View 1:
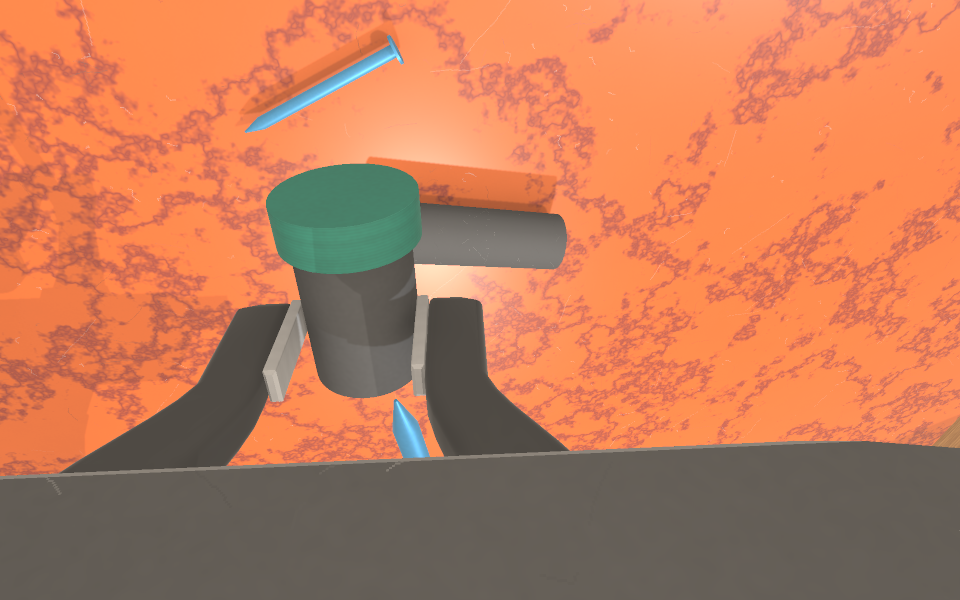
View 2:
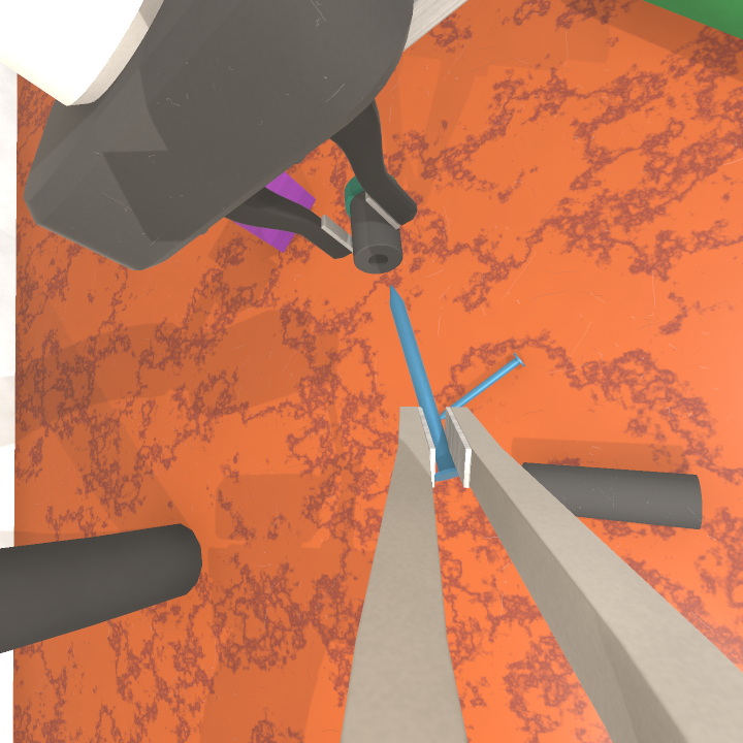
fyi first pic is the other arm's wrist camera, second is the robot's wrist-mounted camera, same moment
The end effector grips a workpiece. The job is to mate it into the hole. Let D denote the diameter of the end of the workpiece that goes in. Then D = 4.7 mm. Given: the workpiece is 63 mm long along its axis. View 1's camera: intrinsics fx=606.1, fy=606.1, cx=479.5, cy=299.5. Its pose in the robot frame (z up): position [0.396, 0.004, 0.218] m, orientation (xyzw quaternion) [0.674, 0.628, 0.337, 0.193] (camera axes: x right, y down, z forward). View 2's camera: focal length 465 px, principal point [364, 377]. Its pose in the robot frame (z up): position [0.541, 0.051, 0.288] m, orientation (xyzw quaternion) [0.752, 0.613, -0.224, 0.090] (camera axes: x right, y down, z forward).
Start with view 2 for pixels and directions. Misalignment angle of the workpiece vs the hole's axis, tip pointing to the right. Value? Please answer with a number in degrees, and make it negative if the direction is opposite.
-9.0
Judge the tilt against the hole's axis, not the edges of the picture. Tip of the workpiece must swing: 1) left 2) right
2
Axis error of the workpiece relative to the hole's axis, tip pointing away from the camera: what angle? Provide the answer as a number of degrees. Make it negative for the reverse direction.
1.1
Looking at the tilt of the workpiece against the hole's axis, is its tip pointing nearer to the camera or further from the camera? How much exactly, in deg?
further, 1.1°
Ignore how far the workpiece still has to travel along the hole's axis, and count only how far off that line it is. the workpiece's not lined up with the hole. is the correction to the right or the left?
to the left
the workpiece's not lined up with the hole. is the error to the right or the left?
to the right
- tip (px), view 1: [395, 400]
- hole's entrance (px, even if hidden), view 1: [370, 363]
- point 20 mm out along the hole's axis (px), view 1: [384, 449]
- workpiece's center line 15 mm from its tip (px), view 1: [415, 454]
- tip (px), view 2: [391, 285]
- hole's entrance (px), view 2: [378, 260]
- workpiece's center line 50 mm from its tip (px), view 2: [435, 431]
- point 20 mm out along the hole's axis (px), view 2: [383, 313]
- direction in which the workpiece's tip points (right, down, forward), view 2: [-0.22, -0.89, 0.39]
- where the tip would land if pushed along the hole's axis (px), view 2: [388, 259]
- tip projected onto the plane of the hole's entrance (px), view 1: [389, 354]
